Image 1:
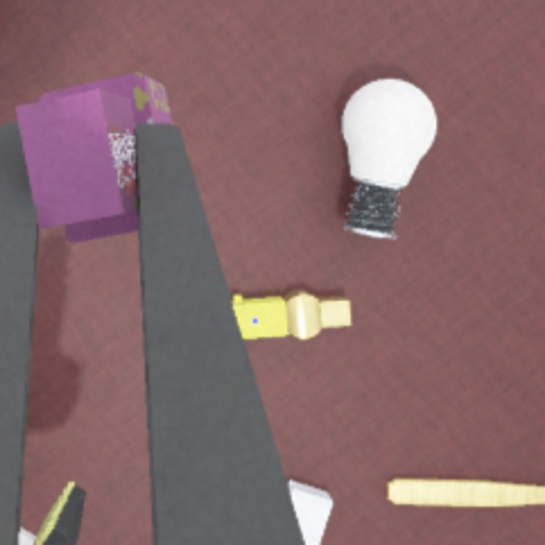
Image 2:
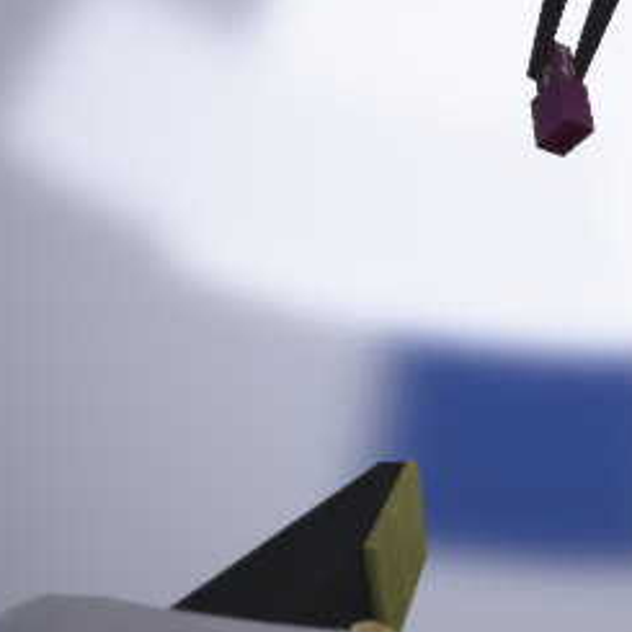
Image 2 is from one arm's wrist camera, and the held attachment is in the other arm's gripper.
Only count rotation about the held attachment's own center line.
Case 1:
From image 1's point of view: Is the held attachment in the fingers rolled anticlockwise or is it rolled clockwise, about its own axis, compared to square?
anticlockwise
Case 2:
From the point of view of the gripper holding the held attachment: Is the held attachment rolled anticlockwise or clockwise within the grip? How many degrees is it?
anticlockwise, 12°
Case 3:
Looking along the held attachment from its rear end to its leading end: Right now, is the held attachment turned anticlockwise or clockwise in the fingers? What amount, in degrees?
anticlockwise, 12°
